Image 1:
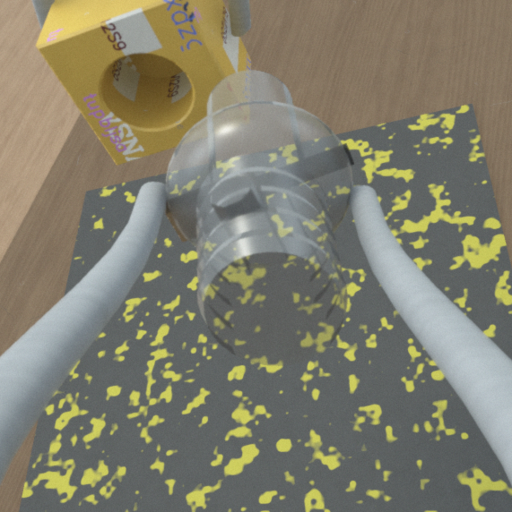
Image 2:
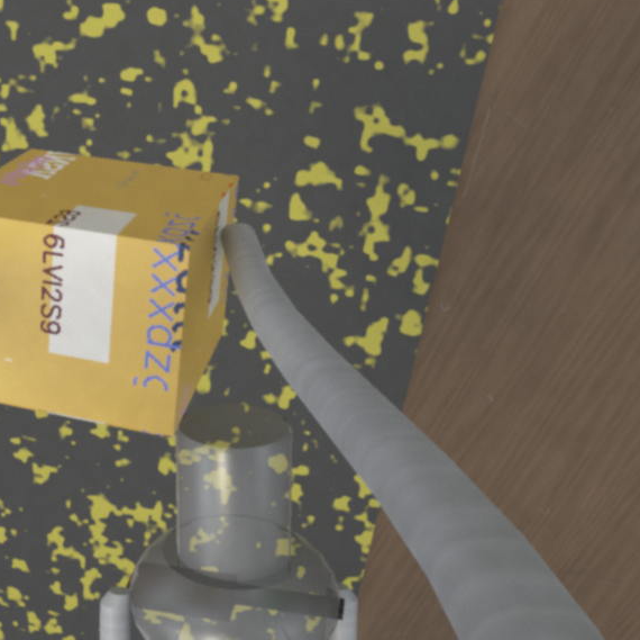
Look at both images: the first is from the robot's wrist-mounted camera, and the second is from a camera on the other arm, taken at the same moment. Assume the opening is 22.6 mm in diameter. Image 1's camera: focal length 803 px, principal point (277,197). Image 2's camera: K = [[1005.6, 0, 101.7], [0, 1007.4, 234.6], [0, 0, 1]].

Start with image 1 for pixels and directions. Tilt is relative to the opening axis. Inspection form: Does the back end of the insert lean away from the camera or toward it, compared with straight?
The back end leans 6.9° toward the camera.
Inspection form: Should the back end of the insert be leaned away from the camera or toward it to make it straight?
The back end should be leaned 6.9° away from the camera.
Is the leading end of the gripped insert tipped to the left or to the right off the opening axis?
left
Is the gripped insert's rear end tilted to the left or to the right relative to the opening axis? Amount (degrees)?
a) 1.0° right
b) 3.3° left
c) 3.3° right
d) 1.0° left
c
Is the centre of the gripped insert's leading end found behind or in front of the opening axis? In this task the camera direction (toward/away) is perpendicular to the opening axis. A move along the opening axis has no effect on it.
in front
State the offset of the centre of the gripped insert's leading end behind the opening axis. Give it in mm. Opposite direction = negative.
-7.4
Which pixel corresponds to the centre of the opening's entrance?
(146,93)
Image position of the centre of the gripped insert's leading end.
(249,106)
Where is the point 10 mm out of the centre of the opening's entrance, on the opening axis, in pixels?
(142,118)
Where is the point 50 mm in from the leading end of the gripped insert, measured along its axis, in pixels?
(266,241)
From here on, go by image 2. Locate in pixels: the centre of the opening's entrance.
(87,357)
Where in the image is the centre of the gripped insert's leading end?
(233,424)
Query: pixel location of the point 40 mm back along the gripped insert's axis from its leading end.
(233,629)
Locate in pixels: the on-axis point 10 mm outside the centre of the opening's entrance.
(85,409)
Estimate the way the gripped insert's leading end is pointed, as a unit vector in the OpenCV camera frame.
[-0.03, -0.97, -0.23]
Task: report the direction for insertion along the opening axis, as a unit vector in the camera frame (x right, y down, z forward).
[0.05, -0.94, -0.33]
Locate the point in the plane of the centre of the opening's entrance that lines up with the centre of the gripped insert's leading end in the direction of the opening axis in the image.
(239,369)
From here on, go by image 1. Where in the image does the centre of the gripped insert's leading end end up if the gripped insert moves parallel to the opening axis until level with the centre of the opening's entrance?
(250,81)
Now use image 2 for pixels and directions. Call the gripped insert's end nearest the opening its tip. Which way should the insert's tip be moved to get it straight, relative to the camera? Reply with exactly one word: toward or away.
toward
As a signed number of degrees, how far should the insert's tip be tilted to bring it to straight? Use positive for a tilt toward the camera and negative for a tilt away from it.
+5.6°
